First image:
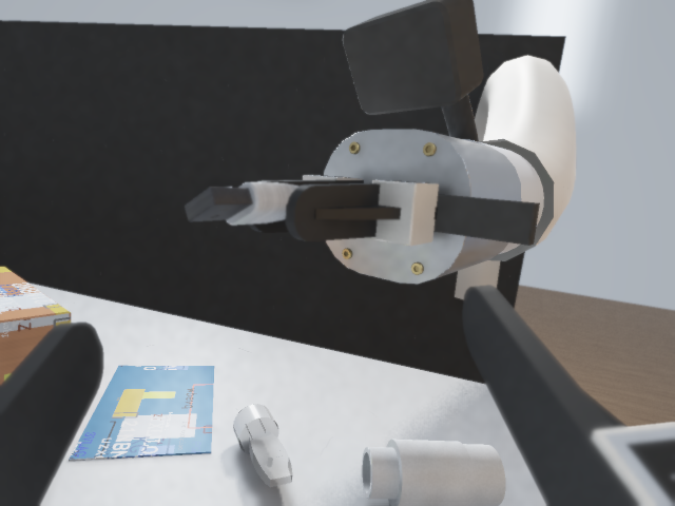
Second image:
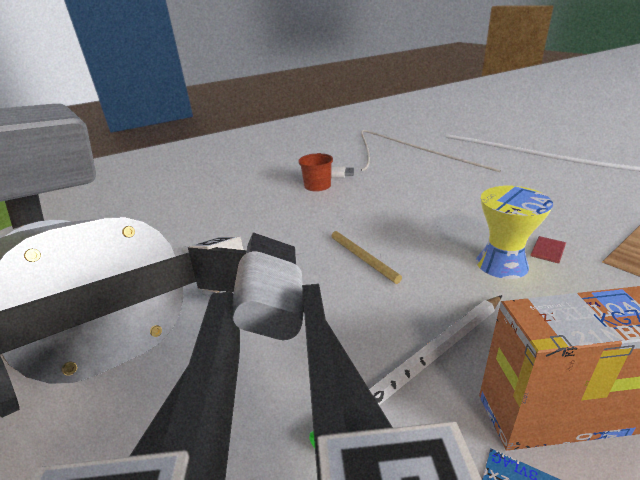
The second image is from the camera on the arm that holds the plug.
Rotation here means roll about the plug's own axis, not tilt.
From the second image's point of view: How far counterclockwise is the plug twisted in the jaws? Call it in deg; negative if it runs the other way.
-27

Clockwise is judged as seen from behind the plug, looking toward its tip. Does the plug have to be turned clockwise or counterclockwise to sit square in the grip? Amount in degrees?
27° counterclockwise

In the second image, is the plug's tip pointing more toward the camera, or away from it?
away

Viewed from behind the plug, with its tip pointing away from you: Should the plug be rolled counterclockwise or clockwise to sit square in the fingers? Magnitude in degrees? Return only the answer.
27° counterclockwise

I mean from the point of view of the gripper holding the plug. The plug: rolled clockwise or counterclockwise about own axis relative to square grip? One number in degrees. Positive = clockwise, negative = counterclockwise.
+27
